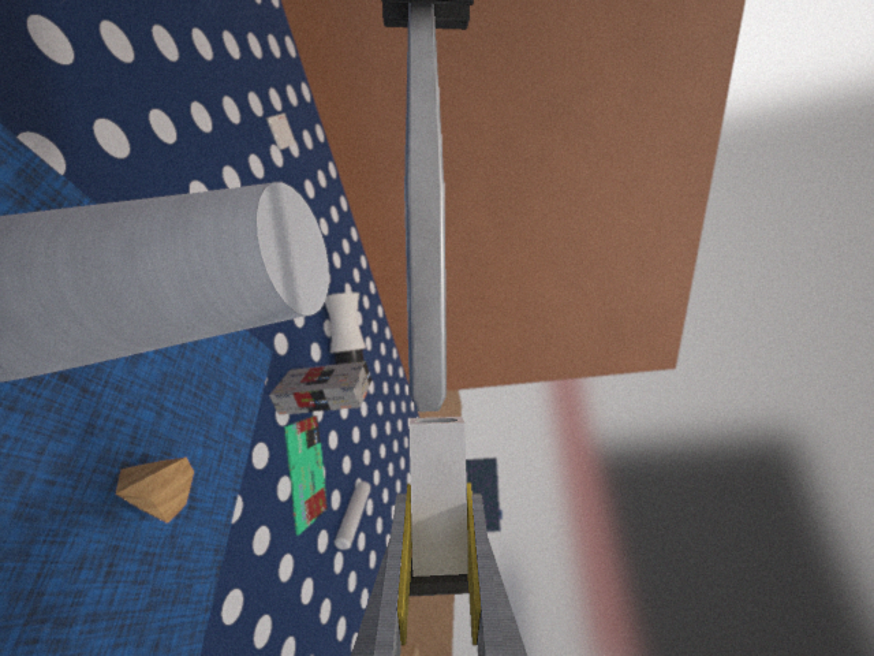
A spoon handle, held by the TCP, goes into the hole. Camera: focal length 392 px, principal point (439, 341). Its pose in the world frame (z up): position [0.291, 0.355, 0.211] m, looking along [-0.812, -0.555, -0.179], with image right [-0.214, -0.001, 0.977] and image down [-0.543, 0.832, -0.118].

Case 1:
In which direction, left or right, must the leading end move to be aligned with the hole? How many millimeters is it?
right, 2 mm
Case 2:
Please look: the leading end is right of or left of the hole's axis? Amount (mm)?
left, 2 mm
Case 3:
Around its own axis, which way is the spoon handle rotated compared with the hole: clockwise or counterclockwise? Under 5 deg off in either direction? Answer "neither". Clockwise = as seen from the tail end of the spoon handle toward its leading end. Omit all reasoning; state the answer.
neither
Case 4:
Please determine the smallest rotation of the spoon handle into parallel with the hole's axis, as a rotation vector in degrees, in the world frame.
[2, 0, -7]
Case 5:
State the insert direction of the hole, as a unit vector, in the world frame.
[-0.55, 0.83, -0.10]
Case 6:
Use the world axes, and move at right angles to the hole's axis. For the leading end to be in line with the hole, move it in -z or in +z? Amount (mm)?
+z, 2 mm
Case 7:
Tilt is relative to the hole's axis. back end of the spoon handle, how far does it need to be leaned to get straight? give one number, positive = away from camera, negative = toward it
+7°
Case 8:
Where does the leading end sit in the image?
(428, 410)
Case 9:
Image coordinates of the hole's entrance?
(436, 420)
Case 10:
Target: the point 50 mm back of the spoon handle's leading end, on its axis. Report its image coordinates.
(424, 200)
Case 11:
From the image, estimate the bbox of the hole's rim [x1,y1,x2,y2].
[415, 418, 457, 422]
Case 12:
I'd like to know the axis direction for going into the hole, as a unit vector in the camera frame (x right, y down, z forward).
[0.02, 1.00, 0.01]
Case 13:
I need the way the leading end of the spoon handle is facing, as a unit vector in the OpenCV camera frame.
[0.01, 0.99, 0.13]
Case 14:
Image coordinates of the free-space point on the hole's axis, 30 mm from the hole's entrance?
(433, 298)
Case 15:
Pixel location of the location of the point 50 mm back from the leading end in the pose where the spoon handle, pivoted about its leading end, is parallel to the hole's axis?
(423, 207)
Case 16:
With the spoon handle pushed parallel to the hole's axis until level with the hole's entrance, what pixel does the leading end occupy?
(428, 420)
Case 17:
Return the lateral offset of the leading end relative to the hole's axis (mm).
2 mm
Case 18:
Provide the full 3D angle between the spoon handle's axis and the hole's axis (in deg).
7 deg
